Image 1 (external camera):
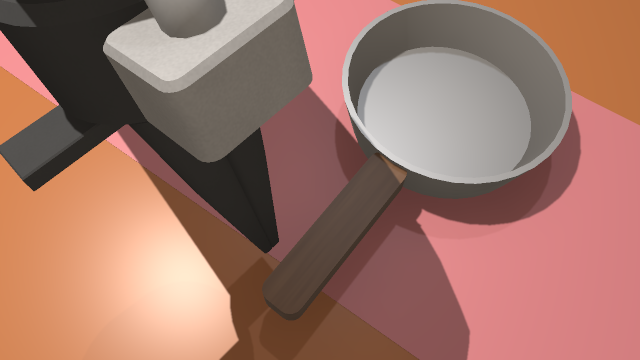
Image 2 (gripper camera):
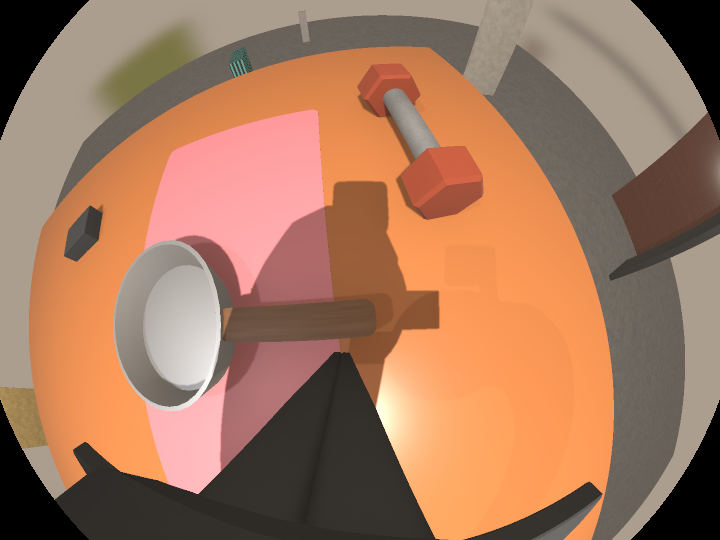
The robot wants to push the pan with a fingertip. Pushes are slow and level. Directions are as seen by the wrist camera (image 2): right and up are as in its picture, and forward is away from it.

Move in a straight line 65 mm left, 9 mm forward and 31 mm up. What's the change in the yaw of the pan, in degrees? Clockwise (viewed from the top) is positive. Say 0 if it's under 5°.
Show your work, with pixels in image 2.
The push goes from (341, 358) to (242, 301).
In image 2, it goes mostly left.
The center of mass is at (180, 326). Projected to the push's height, it's at (166, 324).
The push's line passes above the center of mass.
Pushing left, above the center of mass, turns it counterclockwise.
Answer: -19
